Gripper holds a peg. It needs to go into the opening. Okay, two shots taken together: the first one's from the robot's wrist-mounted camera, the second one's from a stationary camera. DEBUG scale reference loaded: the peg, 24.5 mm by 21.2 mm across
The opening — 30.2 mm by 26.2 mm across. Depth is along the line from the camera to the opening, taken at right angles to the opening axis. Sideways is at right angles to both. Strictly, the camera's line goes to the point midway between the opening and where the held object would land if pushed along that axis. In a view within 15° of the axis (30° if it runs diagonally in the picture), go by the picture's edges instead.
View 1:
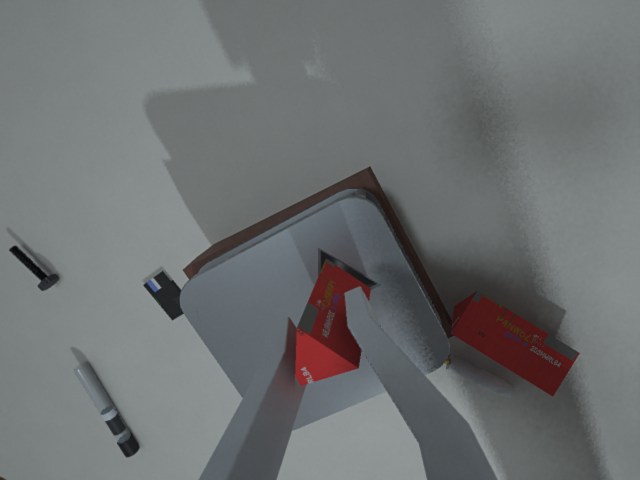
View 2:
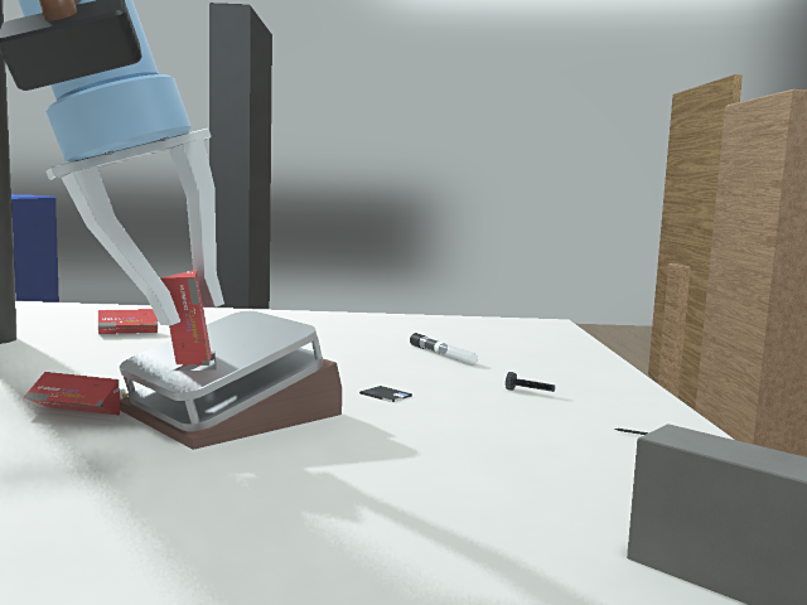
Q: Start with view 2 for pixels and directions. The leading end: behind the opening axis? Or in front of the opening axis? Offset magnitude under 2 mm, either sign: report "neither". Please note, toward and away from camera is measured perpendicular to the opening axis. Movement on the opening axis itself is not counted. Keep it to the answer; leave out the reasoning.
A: neither

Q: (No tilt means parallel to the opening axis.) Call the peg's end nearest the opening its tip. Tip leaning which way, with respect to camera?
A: Toward the camera.

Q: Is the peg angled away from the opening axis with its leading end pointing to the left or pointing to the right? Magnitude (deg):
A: 5.6 degrees left

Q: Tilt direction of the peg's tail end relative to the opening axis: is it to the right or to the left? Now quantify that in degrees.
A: 5.6 degrees right
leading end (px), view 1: (339, 284)
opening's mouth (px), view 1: (339, 283)
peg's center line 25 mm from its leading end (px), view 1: (331, 313)
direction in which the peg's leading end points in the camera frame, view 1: [0.16, -0.35, 0.92]
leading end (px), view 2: (199, 361)
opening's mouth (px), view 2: (200, 363)
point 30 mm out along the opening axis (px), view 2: (187, 319)
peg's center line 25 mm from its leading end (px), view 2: (192, 323)
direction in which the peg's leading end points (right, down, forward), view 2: [0.10, 0.96, 0.25]
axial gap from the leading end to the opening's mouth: 1.8 mm
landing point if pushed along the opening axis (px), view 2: (199, 363)
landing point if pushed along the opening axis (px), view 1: (340, 283)

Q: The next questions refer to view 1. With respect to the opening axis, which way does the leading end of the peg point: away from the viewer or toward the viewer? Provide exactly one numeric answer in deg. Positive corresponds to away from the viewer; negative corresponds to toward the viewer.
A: -4.9

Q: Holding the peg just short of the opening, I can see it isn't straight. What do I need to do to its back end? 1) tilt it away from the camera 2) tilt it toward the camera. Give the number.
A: 2
